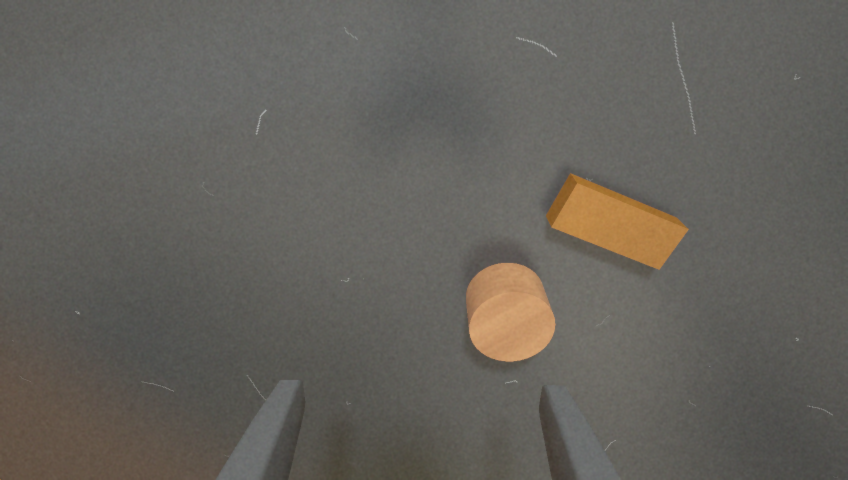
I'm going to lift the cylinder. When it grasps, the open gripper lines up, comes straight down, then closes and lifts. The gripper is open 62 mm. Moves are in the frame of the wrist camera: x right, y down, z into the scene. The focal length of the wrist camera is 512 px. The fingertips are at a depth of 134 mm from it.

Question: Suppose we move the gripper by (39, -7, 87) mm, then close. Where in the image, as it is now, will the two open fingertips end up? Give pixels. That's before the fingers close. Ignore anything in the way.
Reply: (440, 316) and (584, 319)

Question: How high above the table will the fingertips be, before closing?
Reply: 15 mm

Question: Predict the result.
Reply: It's held firmly, and lifts cleanly.

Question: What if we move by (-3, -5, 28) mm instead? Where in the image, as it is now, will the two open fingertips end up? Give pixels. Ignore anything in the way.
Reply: (315, 349) and (510, 353)

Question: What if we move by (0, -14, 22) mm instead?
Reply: (320, 326) and (524, 330)

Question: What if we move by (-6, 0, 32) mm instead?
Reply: (307, 363) and (498, 367)
